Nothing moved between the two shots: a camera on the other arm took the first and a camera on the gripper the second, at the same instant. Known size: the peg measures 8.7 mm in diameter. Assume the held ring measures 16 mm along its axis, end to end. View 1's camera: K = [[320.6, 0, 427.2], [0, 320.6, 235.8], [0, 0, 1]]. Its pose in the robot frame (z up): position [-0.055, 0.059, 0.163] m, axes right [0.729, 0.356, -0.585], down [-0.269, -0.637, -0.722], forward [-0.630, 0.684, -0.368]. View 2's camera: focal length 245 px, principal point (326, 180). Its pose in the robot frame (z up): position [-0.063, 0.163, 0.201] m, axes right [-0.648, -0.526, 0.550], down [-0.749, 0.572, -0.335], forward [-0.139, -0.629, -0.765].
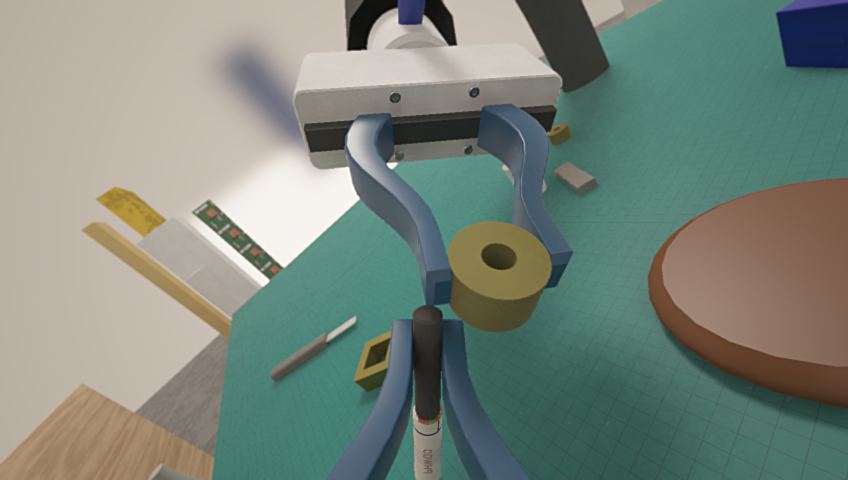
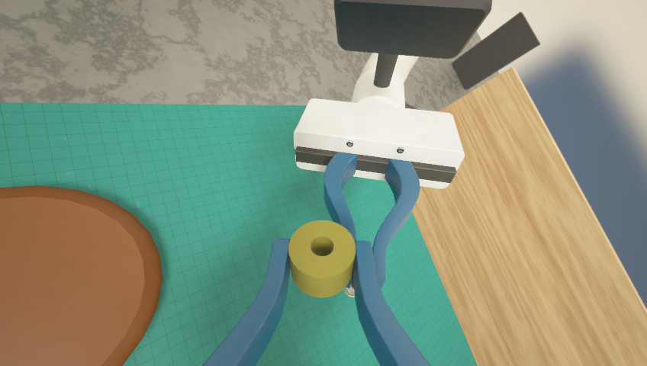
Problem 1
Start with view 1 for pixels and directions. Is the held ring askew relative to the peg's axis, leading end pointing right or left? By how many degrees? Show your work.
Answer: Leading end at (490, 291)
10 mm back along its center line: (495, 270)
If it were straight, that would be at (493, 261)
The difference has a component of 1.7 px right
At about 3.73 px/mm, that's 1.7 / 3.73 = 0.5 mm
Its rear end leans asin(0.5 / 10) = 3° that way, so its leading end points left
Final answer: 3 degrees left
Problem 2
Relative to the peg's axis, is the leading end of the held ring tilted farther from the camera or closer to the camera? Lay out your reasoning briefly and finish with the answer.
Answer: If it were straight, the held ring would be seen about 56° from end-on
It's seen about 36° from end-on
Its rear end leans 56 - 36 = 20° closer to the camera, so its leading end points farther from the camera
Final answer: farther
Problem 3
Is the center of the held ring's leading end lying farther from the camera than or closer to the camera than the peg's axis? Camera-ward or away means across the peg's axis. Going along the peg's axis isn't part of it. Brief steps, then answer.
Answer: Leading end at (490, 291), peg at (427, 312)
Gap along the axis ≈ 4.6 mm
Pushed straight on, it lands at (488, 304)
Its miss has a component of 12.3 px farther from the camera
Scale that way ≈ 2.14 px/mm
Offset = 12.3 / 2.14 = 5.7 mm
Final answer: farther
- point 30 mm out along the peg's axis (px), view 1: (427, 214)
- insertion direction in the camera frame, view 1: [0.00, 0.91, 0.42]
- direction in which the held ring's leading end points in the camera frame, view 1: [0.00, 0.70, 0.72]
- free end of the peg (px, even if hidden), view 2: (363, 268)
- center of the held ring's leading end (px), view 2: (321, 267)
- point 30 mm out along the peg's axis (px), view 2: (372, 253)
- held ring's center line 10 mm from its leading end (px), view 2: (322, 254)
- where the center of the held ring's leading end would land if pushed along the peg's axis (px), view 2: (322, 269)
